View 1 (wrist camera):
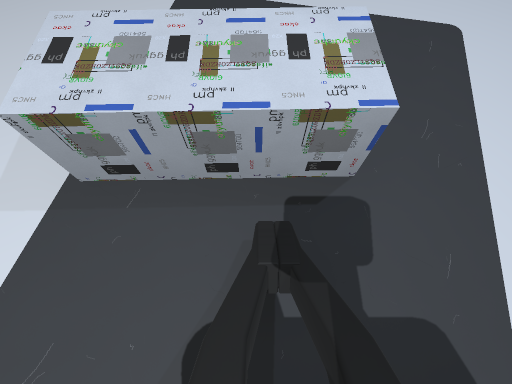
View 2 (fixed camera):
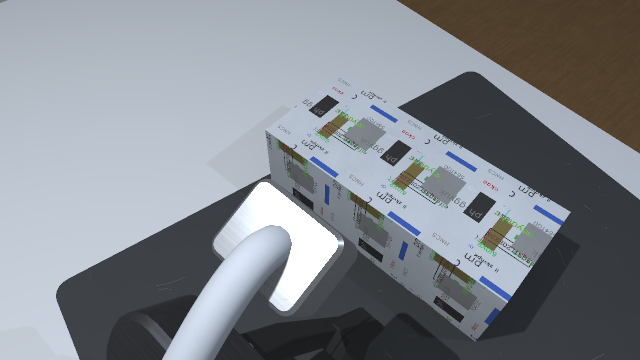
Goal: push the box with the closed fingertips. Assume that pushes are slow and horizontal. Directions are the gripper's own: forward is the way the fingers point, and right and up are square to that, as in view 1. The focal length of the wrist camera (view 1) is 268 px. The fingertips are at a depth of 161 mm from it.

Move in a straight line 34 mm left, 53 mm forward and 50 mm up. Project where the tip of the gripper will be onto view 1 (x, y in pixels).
[223, 135]

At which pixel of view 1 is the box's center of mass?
[213, 99]

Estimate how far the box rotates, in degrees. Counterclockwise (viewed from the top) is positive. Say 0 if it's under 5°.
0

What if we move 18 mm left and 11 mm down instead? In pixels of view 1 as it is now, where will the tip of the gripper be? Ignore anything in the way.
[243, 249]

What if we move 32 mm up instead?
[274, 183]
